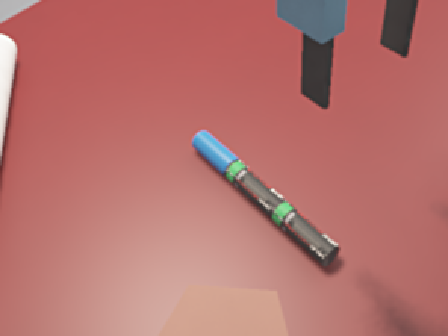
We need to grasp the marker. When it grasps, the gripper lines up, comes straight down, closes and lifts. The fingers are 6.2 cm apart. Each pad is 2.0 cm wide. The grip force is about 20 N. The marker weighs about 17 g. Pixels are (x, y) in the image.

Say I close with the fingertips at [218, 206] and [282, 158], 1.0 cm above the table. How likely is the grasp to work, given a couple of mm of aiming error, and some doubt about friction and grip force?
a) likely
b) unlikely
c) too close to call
c
